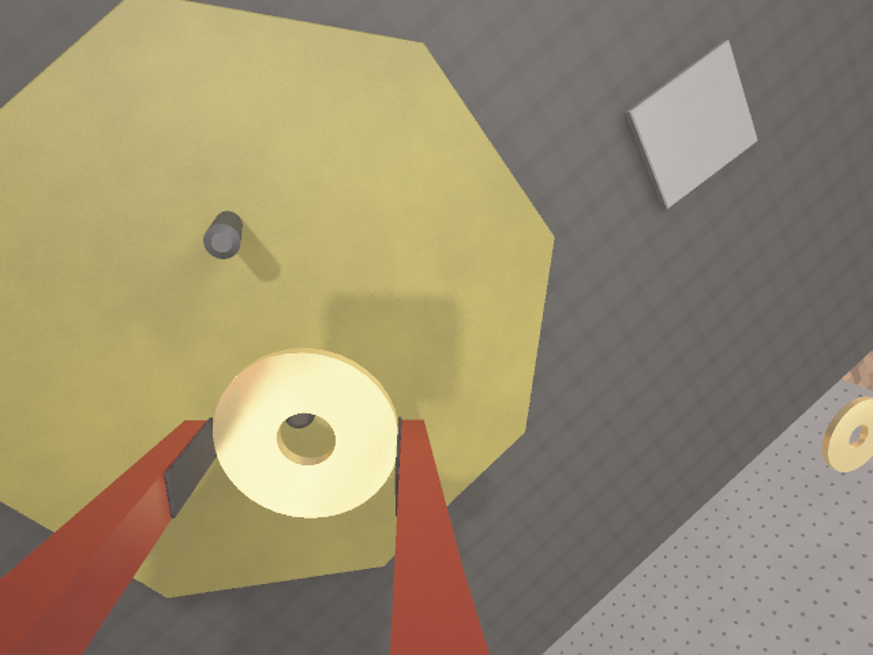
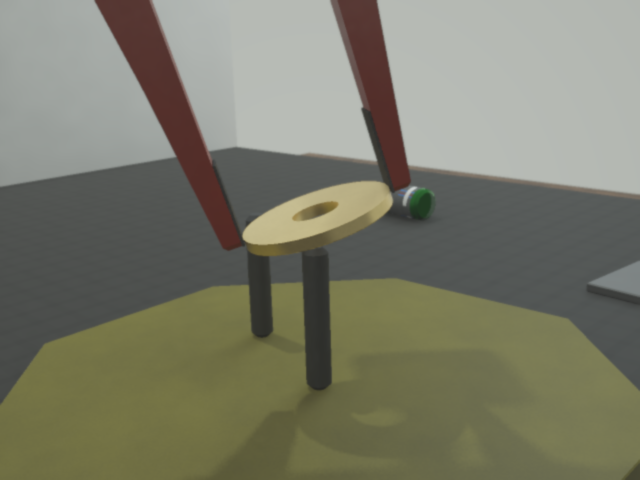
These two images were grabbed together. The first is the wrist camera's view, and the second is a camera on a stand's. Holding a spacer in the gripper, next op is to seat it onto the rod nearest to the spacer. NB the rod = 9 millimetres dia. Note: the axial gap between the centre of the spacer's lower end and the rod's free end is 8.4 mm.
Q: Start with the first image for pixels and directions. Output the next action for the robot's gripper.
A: Swing the spacer's back end 16 deg to the right, pivoting on its leading end. Then guide it straight on.
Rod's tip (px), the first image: (300, 417)
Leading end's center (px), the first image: (309, 432)
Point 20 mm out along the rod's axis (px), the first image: (307, 450)
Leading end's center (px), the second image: (319, 222)
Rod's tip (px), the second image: (314, 246)
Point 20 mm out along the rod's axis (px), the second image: (312, 187)
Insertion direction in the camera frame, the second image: [0.03, 0.96, 0.26]
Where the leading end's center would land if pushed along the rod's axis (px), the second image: (319, 247)
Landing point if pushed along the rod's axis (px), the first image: (306, 419)

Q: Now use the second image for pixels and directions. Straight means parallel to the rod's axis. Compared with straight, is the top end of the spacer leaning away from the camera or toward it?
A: Toward

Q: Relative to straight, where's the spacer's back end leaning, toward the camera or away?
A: It's leaning toward the camera.
